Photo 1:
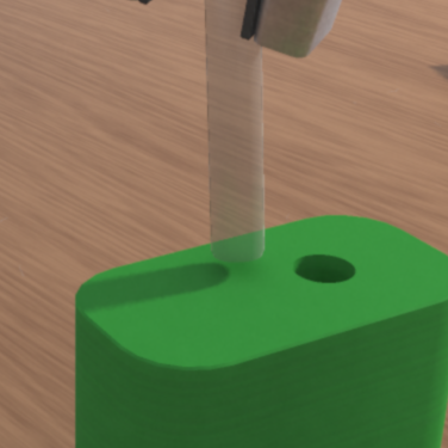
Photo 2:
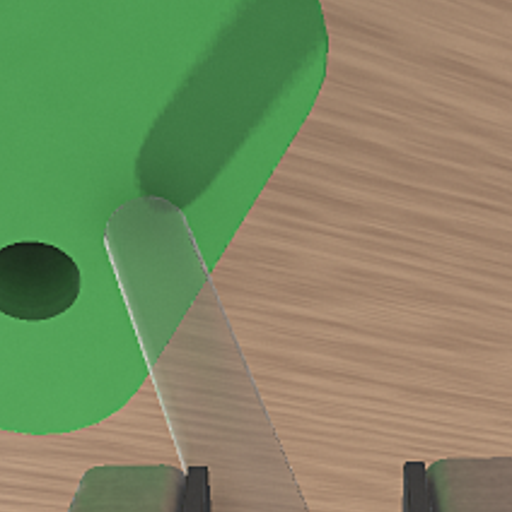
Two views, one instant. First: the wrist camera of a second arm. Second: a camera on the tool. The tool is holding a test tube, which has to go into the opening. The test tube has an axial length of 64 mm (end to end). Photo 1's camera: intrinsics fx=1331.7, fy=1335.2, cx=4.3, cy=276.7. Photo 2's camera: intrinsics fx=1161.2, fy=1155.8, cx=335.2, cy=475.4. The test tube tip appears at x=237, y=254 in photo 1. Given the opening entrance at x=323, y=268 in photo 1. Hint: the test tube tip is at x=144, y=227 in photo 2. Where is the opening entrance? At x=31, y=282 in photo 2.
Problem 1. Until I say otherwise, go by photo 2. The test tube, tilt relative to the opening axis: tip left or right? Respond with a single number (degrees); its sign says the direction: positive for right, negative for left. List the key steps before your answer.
Tip at x=144, y=227
30 mm back along its center line: x=231, y=454
If it were straight, that would be at x=183, y=436
The difference has a component of 48.0 px right
At about 12.42 px/mm, that's 48.0 / 12.42 = 3.9 mm
Its back end leans asin(3.9 / 30) = 7° that way, so its tip points left
Answer: -7
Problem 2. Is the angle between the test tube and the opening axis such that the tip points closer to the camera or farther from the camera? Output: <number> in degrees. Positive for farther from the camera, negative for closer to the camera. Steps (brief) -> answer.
Tip at x=144, y=227
30 mm back along its center line: x=231, y=454
If it were straight, that would be at x=183, y=436
The difference has a component of 26.9 px farther from the camera
At about 8.92 px/mm, that's 26.9 / 8.92 = 3.0 mm
Its back end leans asin(3.0 / 30) = 6° that way, so its tip points closer to the camera
Answer: -6
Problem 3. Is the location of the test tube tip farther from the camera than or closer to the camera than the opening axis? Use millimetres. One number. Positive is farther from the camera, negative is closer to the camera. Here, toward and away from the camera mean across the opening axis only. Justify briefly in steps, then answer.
Photo 2: tip at x=144, y=227, opening at x=31, y=282
Photo 1: tip at x=237, y=254, opening at x=323, y=268
Let g be the gap along the axis, d the offset away from photo 2's camera, and s the offset to the right in photo 2
s ≈ 11.5 mm
In photo 2 it looks -5.0 mm out along the axis: 0.58 g + 0.81 d - 0.07 s = -5.0
In photo 1 it looks 0.9 mm out along the axis: 0.89 g + 0.43 d + 0.15 s = 0.9
Solving: g = 2.4 mm, d = -6.9 mm
Answer: -6.9
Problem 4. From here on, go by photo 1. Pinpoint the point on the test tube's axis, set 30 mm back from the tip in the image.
x=234, y=61
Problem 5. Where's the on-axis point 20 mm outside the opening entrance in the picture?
x=335, y=148
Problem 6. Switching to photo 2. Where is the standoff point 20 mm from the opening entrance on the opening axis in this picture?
x=40, y=413
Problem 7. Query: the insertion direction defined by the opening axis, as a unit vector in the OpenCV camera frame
[-0.22, -0.70, 0.68]
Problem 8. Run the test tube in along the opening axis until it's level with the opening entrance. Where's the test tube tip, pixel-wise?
x=141, y=214
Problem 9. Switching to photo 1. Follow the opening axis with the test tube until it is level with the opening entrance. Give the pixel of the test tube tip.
x=236, y=268
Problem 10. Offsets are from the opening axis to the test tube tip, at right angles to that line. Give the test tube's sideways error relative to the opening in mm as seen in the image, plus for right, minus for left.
-13.2 mm
